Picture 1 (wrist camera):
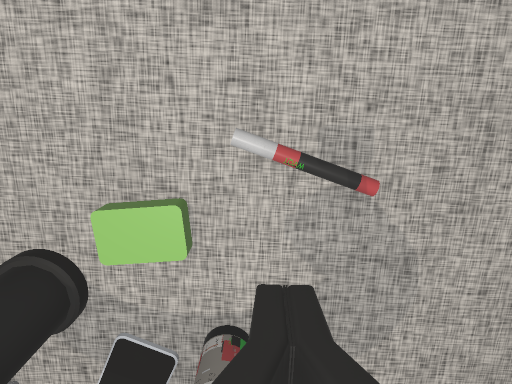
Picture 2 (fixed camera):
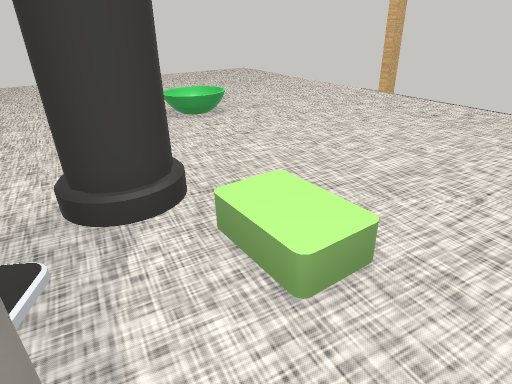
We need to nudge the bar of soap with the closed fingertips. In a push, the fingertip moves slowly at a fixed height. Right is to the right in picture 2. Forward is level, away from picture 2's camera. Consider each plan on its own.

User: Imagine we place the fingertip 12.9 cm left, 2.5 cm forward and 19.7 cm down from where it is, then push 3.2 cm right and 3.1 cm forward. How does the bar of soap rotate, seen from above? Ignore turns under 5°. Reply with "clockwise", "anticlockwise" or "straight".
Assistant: anticlockwise

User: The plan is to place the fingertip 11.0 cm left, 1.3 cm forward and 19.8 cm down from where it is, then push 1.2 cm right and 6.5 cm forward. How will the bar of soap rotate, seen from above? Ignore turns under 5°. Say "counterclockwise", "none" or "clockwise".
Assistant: counterclockwise

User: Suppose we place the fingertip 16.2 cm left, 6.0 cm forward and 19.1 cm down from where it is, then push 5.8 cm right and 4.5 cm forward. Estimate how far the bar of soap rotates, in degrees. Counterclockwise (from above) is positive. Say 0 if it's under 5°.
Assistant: -42

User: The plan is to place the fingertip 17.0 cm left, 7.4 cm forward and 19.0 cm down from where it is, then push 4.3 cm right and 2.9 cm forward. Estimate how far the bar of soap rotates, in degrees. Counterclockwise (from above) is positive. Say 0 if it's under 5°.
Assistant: -22

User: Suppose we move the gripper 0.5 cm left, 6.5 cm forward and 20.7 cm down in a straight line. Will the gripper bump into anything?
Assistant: Yes

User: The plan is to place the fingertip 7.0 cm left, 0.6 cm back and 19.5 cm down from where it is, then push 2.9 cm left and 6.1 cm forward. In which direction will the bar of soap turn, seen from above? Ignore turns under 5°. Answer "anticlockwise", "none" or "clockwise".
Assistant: clockwise
